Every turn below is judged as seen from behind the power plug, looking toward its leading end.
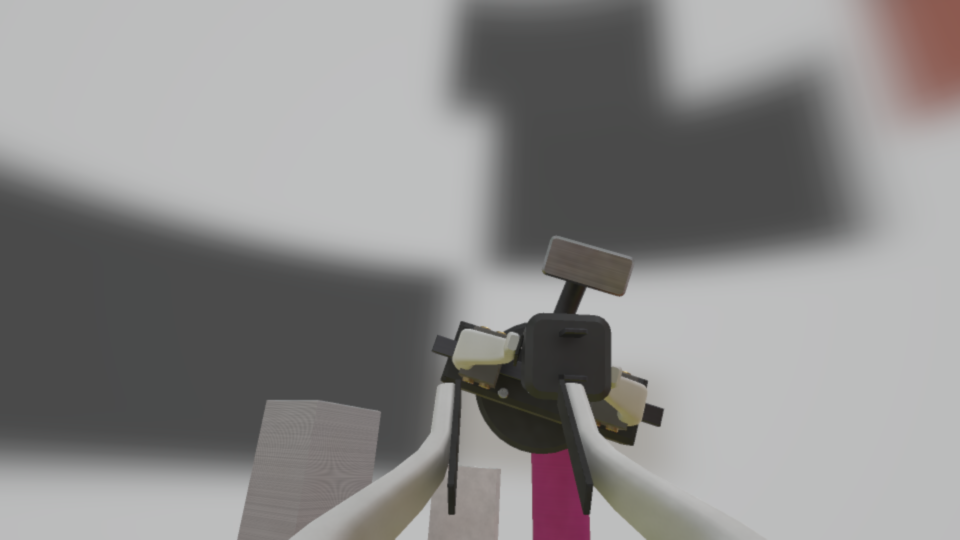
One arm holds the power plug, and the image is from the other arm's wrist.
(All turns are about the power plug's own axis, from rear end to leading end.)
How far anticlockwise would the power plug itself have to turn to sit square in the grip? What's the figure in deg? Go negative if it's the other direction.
+15.1
